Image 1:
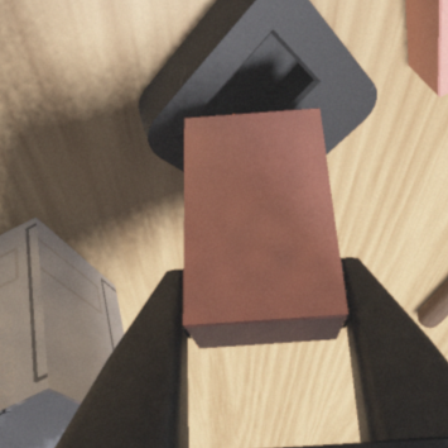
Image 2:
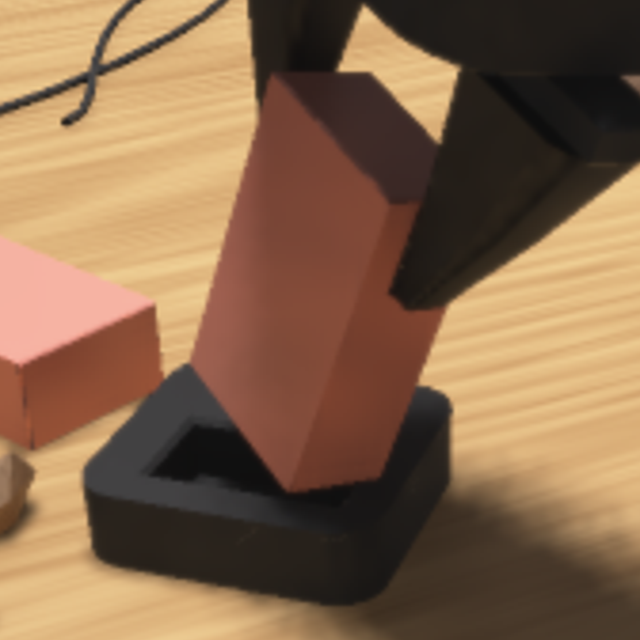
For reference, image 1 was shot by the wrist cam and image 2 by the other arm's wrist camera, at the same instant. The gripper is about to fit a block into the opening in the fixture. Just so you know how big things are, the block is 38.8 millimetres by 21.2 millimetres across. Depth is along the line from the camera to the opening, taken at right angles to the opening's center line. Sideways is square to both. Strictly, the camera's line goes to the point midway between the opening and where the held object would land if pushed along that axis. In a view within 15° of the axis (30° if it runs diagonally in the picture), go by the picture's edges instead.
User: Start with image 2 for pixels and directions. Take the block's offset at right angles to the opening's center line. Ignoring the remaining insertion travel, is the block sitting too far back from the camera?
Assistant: Yes.
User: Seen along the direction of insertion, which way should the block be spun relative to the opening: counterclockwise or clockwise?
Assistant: It should be spun counterclockwise.
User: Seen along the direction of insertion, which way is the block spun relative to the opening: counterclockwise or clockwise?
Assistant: It's spun clockwise.
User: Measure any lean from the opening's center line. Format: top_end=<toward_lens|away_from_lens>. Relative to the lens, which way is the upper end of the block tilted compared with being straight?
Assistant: top_end=toward_lens
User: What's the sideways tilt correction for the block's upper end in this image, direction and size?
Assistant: Left, 18°
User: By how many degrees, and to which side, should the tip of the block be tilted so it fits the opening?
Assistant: 18° to the right
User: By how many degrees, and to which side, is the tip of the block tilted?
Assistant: 18° to the left
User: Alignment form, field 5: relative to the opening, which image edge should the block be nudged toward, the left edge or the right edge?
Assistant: Left edge
